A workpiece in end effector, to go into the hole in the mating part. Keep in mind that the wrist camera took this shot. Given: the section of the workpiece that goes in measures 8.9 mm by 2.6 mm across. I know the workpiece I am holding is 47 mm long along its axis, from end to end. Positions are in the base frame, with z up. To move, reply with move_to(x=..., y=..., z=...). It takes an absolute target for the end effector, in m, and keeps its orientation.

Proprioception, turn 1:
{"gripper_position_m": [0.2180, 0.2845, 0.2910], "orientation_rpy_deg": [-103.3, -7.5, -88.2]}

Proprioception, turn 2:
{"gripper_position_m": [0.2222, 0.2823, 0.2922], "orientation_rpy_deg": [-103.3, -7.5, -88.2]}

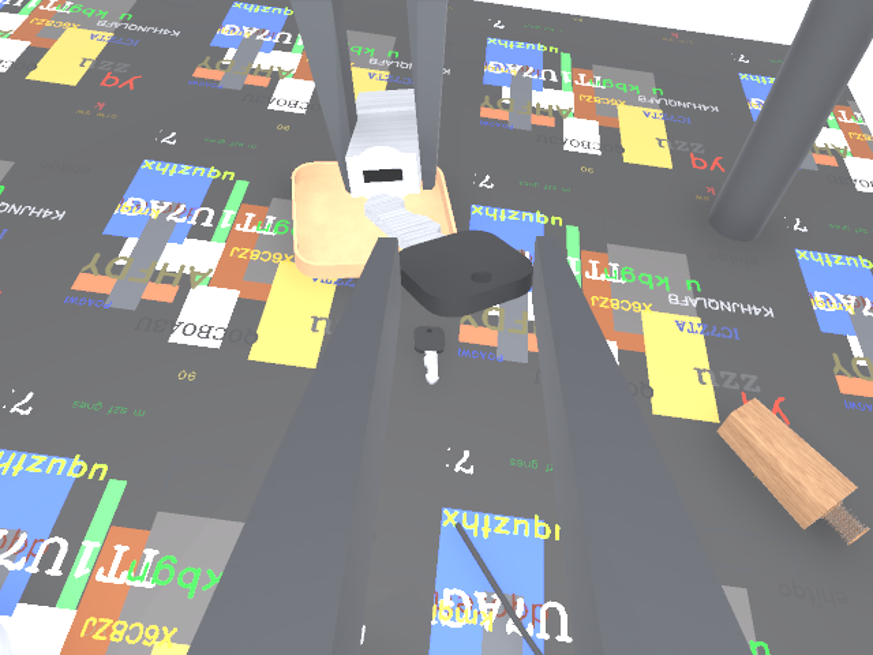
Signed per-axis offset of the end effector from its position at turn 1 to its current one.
[0.0042, -0.0022, 0.0012]
